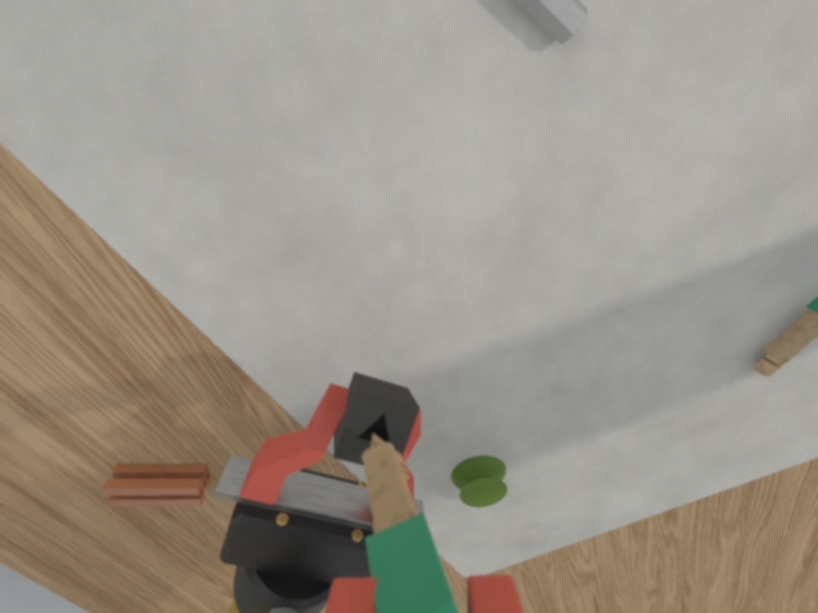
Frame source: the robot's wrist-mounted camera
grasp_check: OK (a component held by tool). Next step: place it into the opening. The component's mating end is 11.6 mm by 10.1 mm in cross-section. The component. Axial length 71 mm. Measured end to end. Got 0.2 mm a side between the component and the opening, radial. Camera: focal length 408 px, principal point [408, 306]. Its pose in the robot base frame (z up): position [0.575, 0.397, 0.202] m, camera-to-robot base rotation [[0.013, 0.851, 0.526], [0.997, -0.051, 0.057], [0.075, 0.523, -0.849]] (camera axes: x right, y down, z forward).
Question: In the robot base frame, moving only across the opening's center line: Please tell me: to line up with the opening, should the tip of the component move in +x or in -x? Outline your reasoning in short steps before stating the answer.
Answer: Move right ≈ 0.7 mm, along [-0.11, 0.98, -0.18]
Move away from the camera ≈ -2.0 mm, along [0.90, 0.18, 0.40]
x: 0.7 × -0.11 + -2.0 × 0.9 = -1.9 mm
Answer: -x
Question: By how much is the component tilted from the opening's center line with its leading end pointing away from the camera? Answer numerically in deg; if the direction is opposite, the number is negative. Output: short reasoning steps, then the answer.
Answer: If it were straight, the component would be seen about 26° from end-on
It's seen about 25° from end-on
Its back end leans 26 - 25 = 1° towards the camera, so its leading end points away from the camera
Answer: 1
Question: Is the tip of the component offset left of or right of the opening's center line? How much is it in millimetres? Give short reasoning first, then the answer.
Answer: Leading end at [379, 449], opening at [377, 432]
Gap along the axis ≈ 8.1 mm
Pushed straight in, it lands at [376, 438]
Its miss has a component of 2.2 px left
Scale that way ≈ 3.01 px/mm
Offset = 2.2 / 3.01 = 0.7 mm
Answer: Left, 0.7 mm
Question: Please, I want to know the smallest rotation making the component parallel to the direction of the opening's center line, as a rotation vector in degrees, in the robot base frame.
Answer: [0, 1, 0]
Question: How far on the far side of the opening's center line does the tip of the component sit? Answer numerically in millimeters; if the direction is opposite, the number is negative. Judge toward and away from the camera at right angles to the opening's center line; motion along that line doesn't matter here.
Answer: 2.0
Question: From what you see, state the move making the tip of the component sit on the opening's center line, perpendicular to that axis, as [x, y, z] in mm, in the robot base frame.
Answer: [-1.9, 0.3, -0.9]
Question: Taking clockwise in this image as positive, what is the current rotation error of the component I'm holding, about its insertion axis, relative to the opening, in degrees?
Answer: -39°
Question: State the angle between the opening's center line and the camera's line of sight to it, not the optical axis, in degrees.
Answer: 24°
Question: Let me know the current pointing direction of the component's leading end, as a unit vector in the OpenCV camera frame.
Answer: [-0.18, -0.09, 0.98]
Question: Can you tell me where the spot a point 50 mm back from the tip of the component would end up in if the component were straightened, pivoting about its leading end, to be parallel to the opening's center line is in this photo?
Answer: [407, 563]
